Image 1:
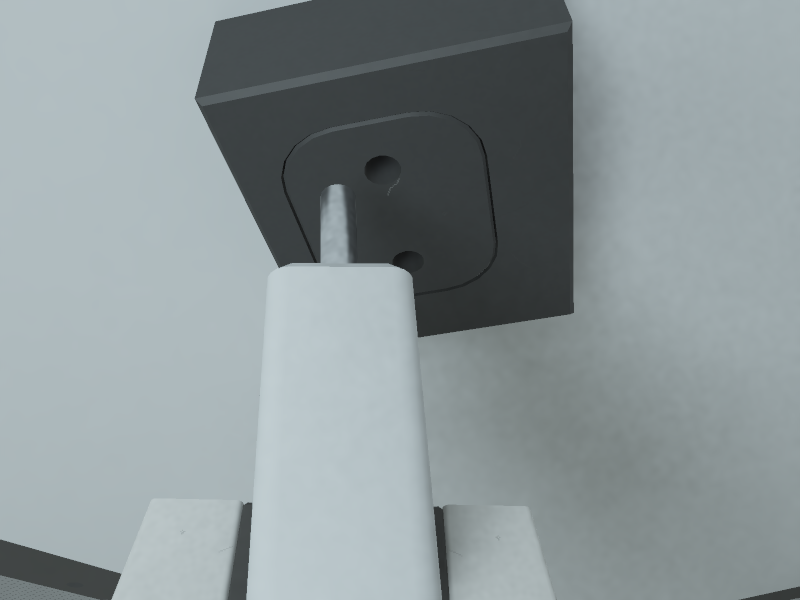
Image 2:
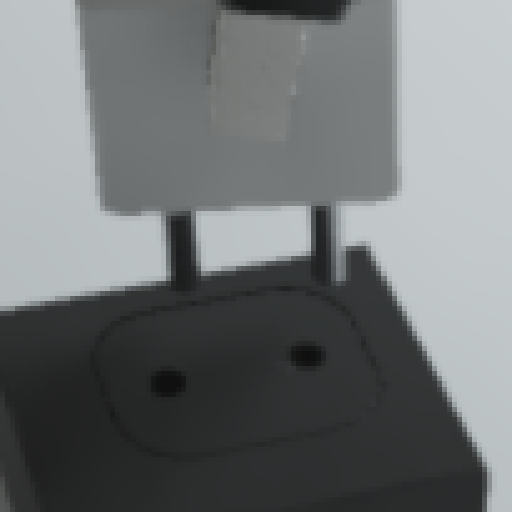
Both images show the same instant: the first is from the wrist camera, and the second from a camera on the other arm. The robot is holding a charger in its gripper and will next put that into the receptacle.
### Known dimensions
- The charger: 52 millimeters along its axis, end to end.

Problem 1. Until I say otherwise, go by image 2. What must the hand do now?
Swing the charger's rear end 4° right, pivoting on its tip. Twist it 16° counterclockwise, as seen from its rear end. Move the charger 2.2 mm left and 8.7 mm towards the camera. Then push it straight in.
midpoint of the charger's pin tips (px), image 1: (337, 243)
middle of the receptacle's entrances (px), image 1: (396, 219)
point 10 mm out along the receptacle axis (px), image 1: (399, 268)
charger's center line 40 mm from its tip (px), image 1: (340, 540)
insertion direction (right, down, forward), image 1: [-0.04, -0.76, 0.65]
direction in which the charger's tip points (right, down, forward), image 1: [-0.06, -0.81, 0.59]
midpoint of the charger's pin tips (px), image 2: (256, 281)
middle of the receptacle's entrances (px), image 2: (237, 369)
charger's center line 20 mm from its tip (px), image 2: (249, 163)
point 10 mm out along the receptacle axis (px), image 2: (238, 312)
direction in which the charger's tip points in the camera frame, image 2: [0.04, 0.76, 0.65]
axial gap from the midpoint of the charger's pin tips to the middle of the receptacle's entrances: 7.8 mm
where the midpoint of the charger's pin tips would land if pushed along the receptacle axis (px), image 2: (255, 325)
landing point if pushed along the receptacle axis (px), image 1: (338, 204)
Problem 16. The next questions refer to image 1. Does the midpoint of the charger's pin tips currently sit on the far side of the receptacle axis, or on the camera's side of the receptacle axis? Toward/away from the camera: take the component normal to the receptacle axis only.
camera's side
